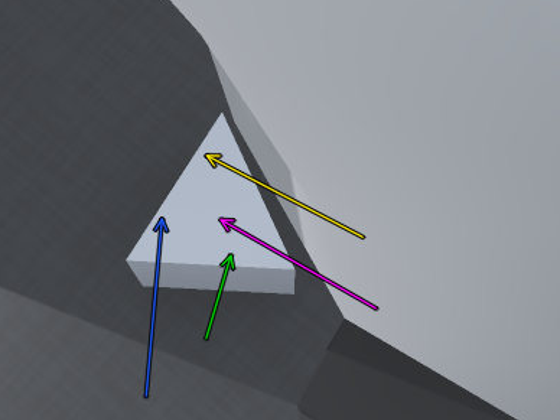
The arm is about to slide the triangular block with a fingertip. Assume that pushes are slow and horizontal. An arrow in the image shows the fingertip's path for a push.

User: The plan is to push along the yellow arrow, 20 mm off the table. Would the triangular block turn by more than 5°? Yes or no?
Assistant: Yes
